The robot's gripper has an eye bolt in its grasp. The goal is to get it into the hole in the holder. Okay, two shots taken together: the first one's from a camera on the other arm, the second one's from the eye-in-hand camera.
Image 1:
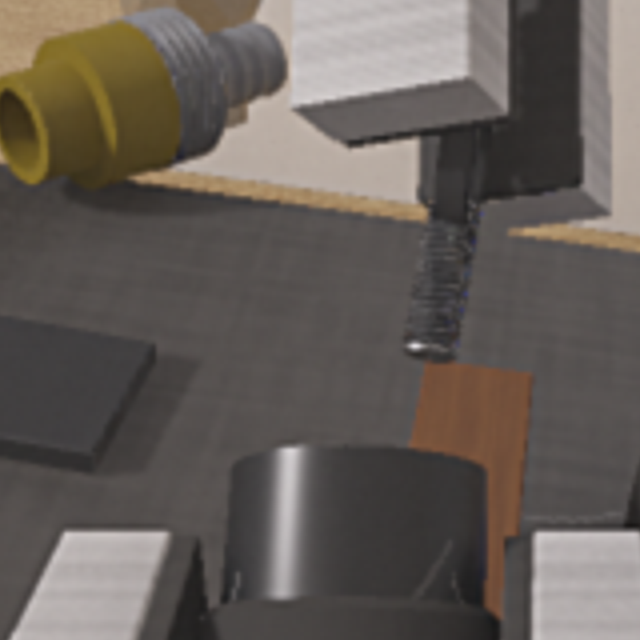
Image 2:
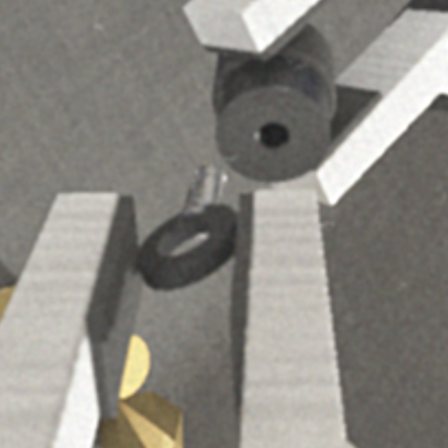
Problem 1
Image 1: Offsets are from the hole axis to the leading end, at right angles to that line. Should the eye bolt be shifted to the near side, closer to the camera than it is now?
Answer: Yes
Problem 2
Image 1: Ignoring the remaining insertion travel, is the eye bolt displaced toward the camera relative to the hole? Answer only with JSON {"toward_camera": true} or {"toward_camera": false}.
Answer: {"toward_camera": false}
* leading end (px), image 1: (429, 355)
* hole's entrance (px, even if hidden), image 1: (360, 472)
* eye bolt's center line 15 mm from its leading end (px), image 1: (457, 194)
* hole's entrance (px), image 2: (273, 136)
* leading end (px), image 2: (209, 175)
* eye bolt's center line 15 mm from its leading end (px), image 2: (194, 228)
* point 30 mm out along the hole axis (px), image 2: (269, 259)
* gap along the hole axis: 12 mm
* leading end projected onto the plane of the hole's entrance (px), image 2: (215, 132)
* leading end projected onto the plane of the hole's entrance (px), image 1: (424, 493)
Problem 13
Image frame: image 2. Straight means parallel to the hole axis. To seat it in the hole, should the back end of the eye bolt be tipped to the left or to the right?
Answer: right
